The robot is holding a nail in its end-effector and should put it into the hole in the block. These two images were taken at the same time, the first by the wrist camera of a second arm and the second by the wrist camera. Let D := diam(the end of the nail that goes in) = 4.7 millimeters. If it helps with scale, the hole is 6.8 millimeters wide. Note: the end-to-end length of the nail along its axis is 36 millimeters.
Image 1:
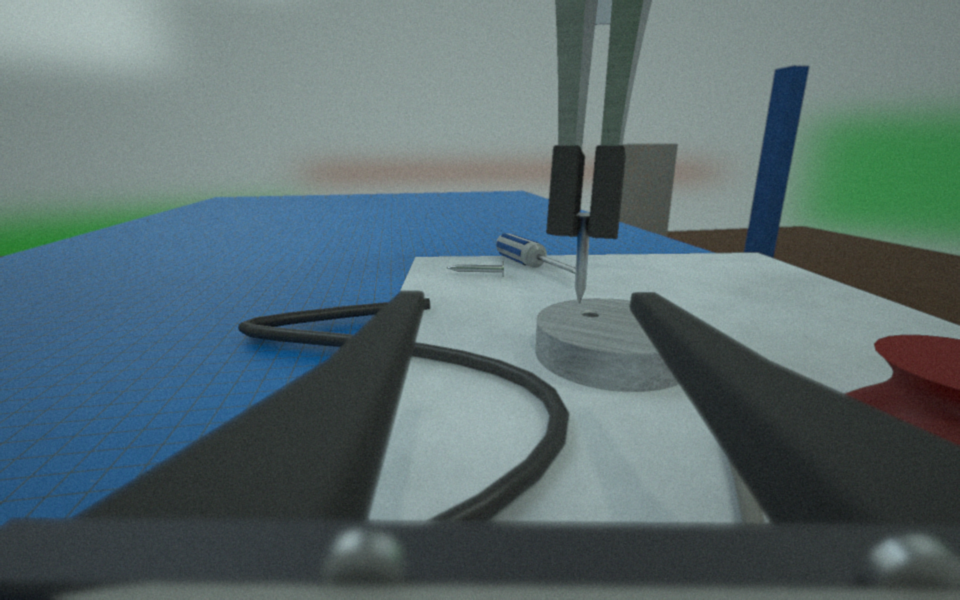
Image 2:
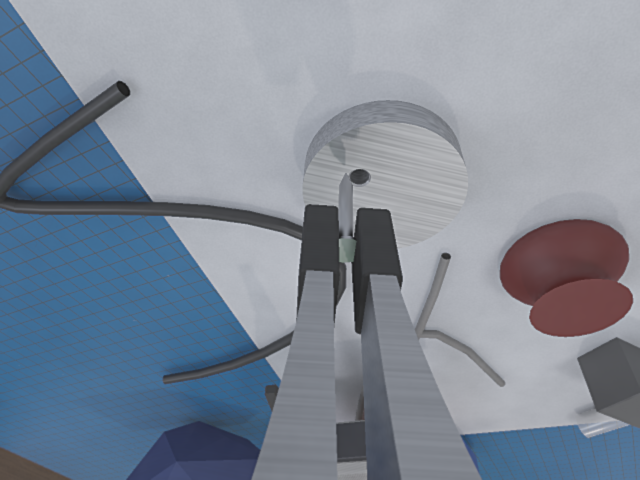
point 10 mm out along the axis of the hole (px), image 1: (592,289)
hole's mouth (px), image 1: (590,313)
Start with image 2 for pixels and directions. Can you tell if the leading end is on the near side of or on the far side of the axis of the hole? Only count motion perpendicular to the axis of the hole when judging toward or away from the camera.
near side
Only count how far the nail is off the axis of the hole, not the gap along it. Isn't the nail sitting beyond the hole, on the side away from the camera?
No
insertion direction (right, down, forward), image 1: [0.01, 0.95, 0.31]
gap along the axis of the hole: 2.5 mm
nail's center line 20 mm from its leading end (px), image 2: (345,213)
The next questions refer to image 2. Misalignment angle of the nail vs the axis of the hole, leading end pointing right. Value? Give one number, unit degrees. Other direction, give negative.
0
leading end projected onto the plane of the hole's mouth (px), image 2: (346,169)
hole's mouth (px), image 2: (359,178)
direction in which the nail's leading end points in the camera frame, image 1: [0.01, 0.95, 0.31]
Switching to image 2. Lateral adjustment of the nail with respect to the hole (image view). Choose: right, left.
Right
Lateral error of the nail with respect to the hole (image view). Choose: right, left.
Left
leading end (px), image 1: (579,303)
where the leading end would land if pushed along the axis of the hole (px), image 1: (578,309)
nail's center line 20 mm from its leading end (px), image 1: (582,255)
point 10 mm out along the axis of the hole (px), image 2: (359,196)
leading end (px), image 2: (346,173)
